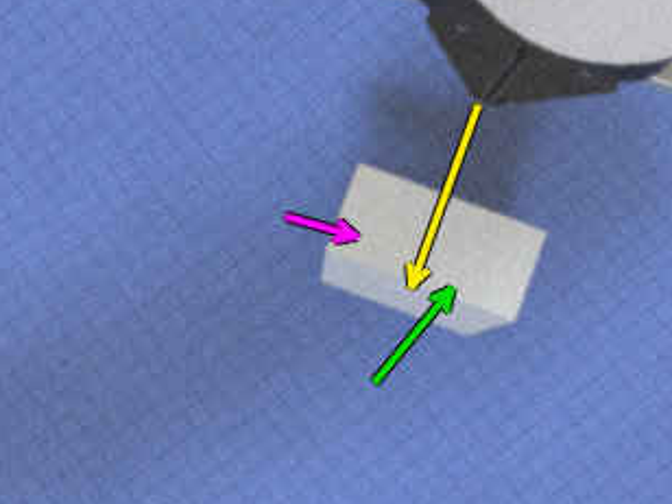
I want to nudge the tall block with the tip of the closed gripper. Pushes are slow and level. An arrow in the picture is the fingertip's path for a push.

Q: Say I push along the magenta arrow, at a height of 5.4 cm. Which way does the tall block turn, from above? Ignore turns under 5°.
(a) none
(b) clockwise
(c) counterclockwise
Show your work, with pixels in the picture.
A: The push goes from (287, 216) to (355, 236).
In the picture, it goes mostly right.
The center of mass is at (419, 259). Projected to the push's height, it's at (423, 255).
The push's line passes through the center of mass.
Pushing right, through the center of mass, slides it with almost no turn.
Answer: a
